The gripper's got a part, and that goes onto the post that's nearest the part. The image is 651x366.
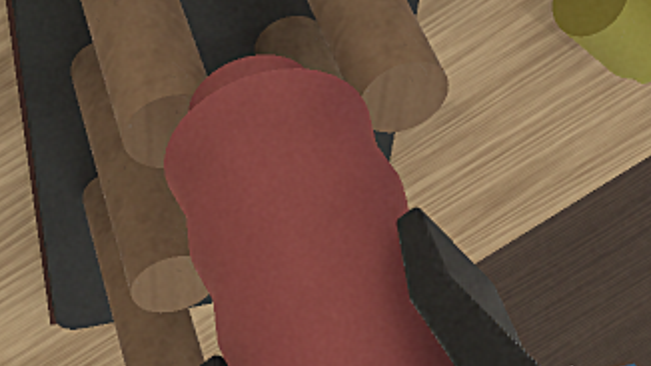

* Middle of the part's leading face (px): (251, 103)
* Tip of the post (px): (173, 132)
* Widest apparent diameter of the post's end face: 102 px
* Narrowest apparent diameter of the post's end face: 70 px
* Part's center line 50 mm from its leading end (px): (347, 350)
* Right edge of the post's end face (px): (221, 115)
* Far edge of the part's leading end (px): (264, 144)
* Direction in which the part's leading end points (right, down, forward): [-0.34, -0.75, 0.56]
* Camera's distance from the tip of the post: 20.3 cm
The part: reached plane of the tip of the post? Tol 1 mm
Yes
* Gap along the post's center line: 0.2 mm
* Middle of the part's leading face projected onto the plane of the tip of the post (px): (251, 102)
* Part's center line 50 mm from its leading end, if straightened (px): (347, 350)
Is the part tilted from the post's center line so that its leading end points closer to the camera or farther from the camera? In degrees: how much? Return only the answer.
0.0°
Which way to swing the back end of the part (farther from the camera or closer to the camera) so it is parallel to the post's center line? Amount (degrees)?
0.0°
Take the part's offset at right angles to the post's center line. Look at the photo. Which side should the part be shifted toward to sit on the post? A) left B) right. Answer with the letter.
A
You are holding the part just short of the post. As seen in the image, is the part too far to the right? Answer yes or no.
Yes
